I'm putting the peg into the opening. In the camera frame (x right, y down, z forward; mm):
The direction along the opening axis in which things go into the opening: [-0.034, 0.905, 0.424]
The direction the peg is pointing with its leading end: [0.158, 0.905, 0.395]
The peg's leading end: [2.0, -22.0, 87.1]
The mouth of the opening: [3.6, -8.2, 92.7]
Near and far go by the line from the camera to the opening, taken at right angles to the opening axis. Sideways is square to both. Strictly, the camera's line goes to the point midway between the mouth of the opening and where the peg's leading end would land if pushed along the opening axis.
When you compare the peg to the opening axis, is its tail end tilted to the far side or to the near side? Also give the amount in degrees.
Far side, 1.1°
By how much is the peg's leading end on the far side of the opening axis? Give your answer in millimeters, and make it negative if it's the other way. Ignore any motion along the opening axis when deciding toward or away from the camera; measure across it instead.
0.7
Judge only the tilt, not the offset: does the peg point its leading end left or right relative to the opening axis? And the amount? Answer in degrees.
Right, 11.1°
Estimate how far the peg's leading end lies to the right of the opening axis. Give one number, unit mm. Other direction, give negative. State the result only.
-2.1
